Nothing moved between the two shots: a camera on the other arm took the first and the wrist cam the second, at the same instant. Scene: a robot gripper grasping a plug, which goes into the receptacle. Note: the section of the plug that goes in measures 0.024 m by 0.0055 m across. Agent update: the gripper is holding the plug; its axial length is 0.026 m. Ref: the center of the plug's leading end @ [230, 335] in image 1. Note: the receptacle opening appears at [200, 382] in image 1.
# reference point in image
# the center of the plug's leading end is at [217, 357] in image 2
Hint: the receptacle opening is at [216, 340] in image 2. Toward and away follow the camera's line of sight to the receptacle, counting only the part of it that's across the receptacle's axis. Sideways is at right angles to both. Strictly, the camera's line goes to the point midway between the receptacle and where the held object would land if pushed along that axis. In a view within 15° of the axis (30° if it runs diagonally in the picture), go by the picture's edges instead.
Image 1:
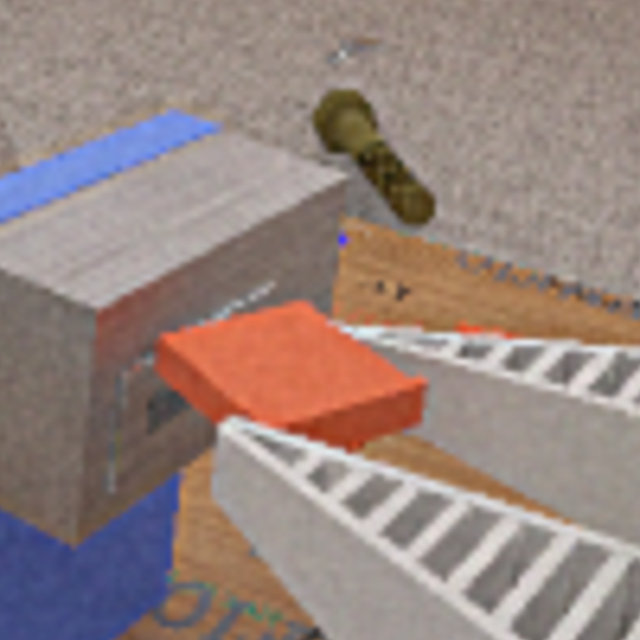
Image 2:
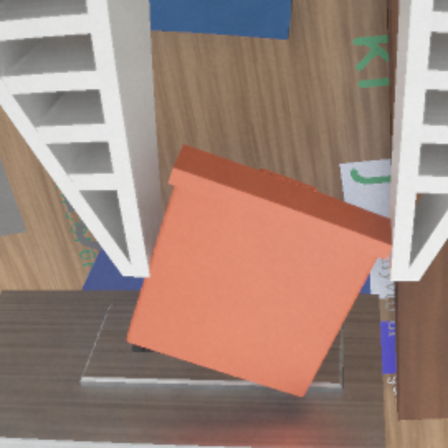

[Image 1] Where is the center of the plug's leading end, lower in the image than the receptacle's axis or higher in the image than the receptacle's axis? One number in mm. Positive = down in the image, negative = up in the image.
-7.4
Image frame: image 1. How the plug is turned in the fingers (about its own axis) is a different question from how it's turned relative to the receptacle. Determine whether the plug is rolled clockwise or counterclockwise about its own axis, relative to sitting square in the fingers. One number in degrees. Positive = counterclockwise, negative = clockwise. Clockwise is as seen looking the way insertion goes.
0
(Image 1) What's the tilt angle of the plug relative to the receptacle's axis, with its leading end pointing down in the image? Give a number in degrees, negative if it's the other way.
-11
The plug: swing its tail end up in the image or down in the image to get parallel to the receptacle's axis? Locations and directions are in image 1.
Up
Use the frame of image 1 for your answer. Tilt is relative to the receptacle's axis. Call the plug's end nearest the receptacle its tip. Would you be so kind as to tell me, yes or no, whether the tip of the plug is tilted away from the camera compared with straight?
Yes
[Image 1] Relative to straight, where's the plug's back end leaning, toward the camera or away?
It's leaning toward the camera.
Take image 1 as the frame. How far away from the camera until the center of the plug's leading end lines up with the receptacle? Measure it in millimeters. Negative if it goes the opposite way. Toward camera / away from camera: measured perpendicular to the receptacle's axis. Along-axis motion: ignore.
7.3
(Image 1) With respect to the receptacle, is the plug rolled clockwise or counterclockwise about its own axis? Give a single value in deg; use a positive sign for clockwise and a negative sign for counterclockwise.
0
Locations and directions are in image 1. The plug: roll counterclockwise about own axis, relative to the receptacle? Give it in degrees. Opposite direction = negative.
0
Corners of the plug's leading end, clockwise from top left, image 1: [157, 334], [303, 299], [299, 335], [153, 372]
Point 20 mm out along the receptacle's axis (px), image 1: [320, 436]
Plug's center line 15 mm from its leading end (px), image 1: [295, 386]
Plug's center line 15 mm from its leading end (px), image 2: [255, 268]
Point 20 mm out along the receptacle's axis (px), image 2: [204, 219]
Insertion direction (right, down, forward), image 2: [-0.03, 0.76, 0.64]
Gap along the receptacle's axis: 5.4 mm
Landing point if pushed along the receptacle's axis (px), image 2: [221, 388]
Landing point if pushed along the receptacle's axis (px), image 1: [199, 321]
